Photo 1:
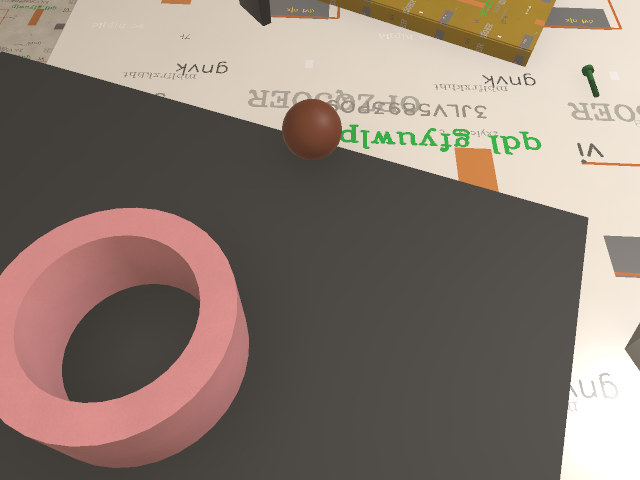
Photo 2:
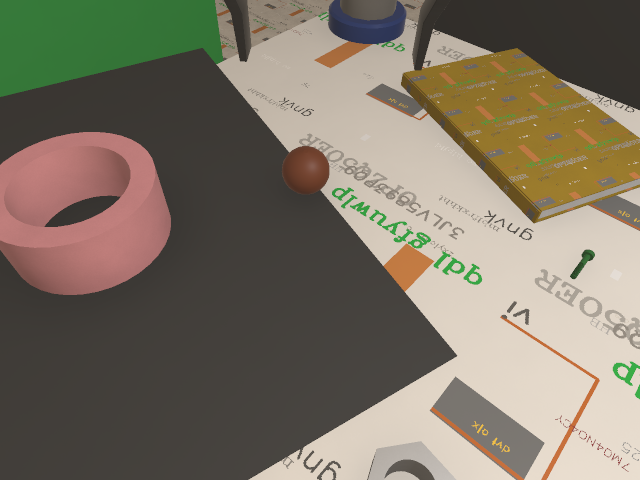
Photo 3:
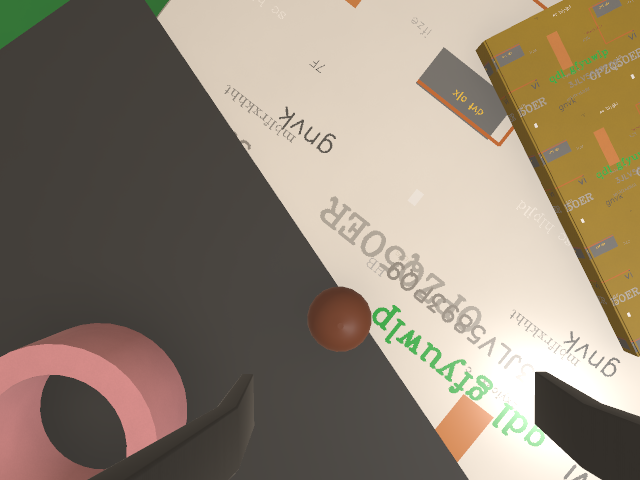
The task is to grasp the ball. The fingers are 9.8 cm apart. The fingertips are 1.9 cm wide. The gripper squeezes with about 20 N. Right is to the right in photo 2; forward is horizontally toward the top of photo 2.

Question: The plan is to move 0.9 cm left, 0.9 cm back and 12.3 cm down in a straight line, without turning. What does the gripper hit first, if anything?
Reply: The table
